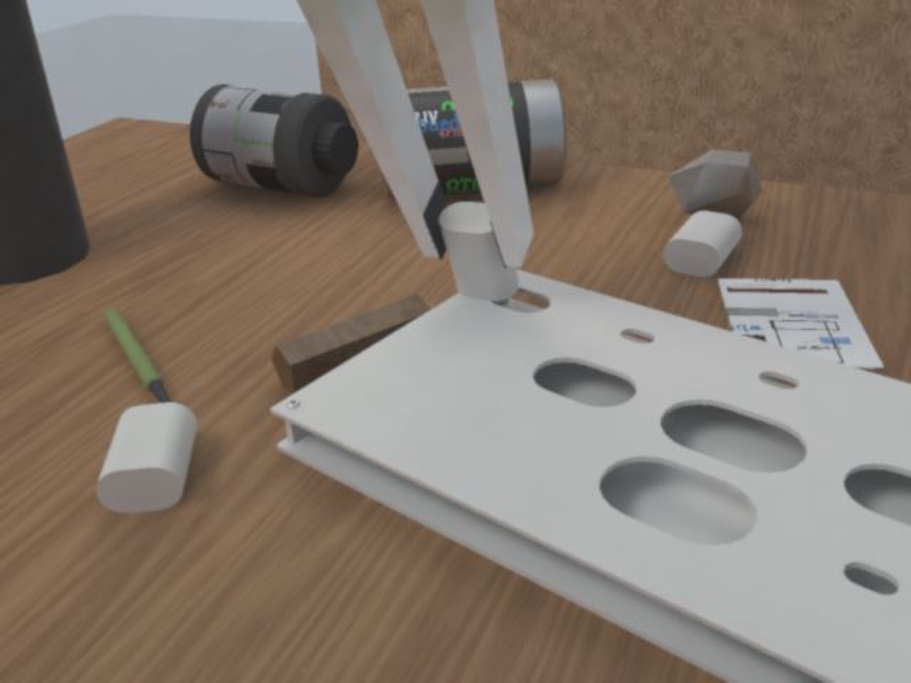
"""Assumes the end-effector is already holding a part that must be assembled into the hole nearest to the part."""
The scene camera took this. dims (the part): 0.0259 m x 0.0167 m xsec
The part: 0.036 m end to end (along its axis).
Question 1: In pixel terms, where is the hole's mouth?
[519, 299]

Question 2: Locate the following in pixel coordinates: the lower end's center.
[488, 284]

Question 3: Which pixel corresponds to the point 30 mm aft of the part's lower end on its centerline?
[474, 228]

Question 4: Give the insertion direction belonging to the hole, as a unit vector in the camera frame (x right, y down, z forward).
[0.04, 0.86, 0.50]

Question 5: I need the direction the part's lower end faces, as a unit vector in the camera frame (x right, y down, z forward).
[0.20, 0.66, 0.72]

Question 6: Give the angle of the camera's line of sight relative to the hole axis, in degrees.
63 deg

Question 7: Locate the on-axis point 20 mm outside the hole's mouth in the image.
[518, 253]

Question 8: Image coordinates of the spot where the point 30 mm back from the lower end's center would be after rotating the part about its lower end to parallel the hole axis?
[486, 215]

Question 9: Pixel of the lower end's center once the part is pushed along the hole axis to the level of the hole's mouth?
[488, 291]

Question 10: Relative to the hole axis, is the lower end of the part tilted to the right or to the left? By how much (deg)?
Right, 8 deg

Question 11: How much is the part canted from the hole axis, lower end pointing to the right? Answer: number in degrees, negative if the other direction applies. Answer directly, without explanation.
8

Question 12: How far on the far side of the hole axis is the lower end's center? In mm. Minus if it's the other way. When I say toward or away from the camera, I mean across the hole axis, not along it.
7.3

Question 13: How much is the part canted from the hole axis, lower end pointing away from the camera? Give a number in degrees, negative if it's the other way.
18

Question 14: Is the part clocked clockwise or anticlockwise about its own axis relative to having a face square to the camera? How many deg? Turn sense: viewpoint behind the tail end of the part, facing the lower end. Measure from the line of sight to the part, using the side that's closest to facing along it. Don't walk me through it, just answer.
Clockwise, 29 deg

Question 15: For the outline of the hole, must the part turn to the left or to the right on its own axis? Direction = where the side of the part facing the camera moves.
Left

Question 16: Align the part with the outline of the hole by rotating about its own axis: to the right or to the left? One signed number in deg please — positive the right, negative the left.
-15
